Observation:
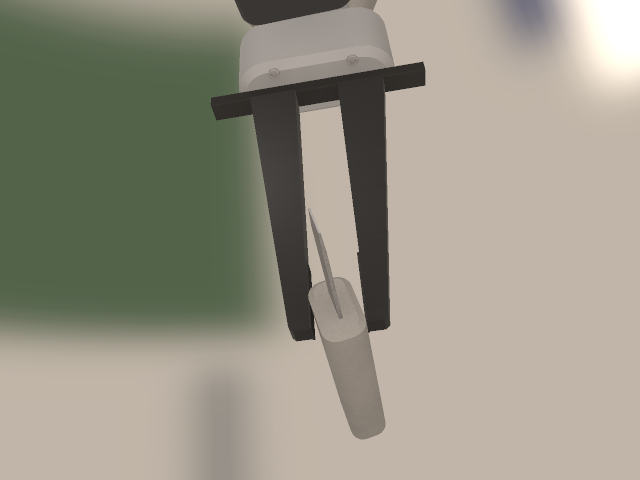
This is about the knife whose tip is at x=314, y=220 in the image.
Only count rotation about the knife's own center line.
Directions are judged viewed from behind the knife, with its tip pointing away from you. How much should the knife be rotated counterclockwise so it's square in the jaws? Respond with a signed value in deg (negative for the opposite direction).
14
